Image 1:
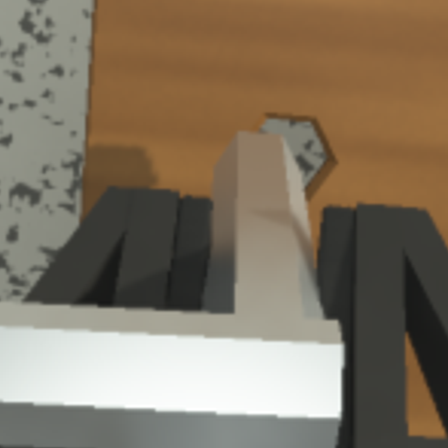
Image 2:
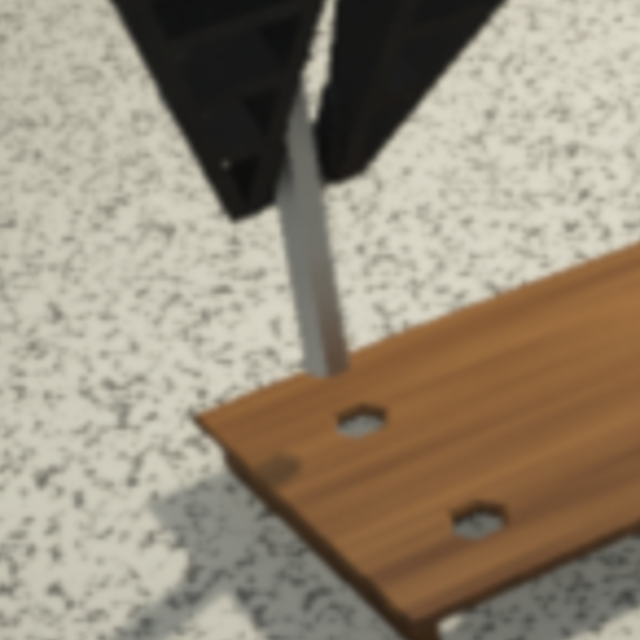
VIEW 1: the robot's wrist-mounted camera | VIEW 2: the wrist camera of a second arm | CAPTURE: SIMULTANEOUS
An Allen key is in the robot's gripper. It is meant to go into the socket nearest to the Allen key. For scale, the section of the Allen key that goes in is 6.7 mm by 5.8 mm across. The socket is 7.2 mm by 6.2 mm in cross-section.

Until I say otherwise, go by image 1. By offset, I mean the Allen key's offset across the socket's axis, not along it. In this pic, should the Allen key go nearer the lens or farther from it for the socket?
Farther

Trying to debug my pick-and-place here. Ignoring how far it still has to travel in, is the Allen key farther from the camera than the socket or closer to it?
Closer

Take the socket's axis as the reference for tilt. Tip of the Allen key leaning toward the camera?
No

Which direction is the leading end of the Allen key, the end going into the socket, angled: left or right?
left

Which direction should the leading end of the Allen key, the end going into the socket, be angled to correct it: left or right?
right

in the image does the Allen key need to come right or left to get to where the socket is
right

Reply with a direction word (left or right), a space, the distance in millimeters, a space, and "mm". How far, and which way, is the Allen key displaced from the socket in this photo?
left 2 mm
